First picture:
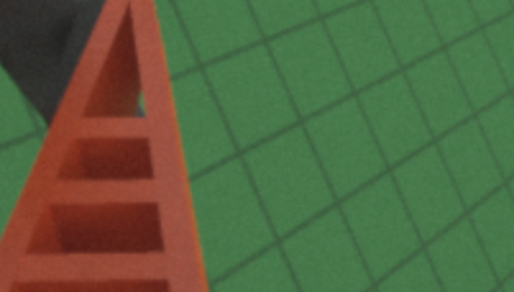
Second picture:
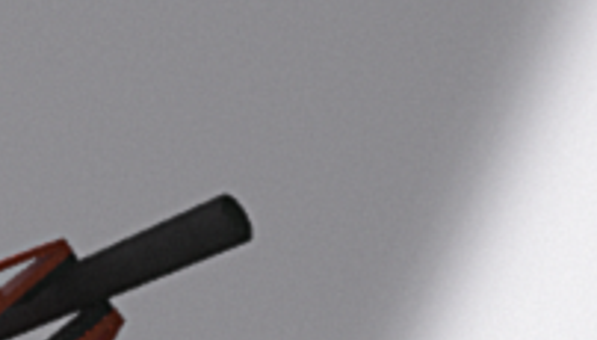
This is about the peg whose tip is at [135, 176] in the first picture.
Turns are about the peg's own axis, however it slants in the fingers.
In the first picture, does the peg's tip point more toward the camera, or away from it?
Away

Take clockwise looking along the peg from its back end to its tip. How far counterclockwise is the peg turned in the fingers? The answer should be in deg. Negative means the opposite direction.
8

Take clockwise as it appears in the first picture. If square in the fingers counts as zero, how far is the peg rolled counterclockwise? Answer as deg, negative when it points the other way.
8

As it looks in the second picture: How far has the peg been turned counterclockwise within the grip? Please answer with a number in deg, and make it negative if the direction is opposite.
-8

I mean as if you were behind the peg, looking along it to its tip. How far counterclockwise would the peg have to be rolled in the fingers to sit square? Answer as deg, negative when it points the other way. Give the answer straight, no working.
-8
